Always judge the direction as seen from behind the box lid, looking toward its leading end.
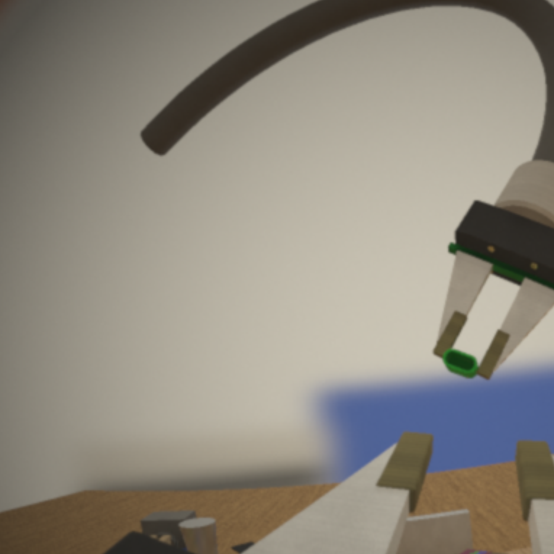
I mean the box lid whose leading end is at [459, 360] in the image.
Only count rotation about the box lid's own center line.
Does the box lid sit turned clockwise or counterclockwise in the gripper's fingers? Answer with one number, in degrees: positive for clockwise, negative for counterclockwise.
4
